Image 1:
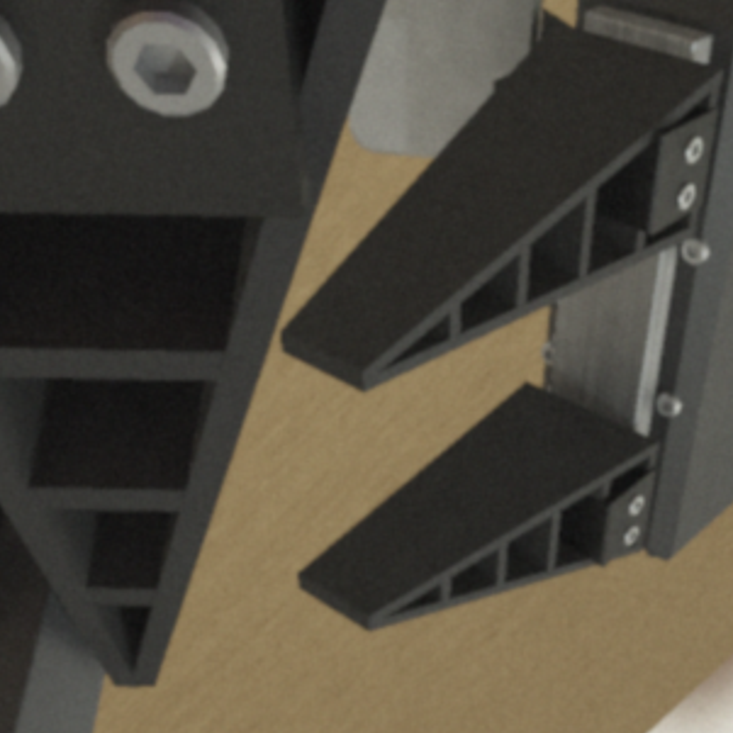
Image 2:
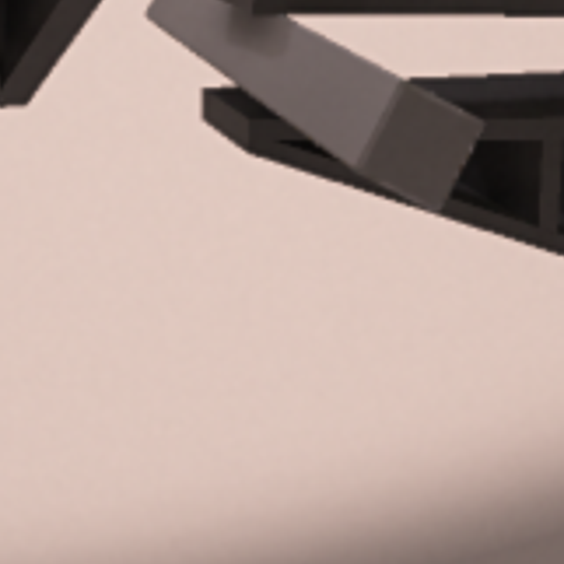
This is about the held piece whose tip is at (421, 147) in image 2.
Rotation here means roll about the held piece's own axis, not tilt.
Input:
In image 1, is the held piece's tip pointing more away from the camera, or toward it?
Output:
away

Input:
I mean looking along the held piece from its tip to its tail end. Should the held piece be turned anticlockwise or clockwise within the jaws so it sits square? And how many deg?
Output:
27° anticlockwise

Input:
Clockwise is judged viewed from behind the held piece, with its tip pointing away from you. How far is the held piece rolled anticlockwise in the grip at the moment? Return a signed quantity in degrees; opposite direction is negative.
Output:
27

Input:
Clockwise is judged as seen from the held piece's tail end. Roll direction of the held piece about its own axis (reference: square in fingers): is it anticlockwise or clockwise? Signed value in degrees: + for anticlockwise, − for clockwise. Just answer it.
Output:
27
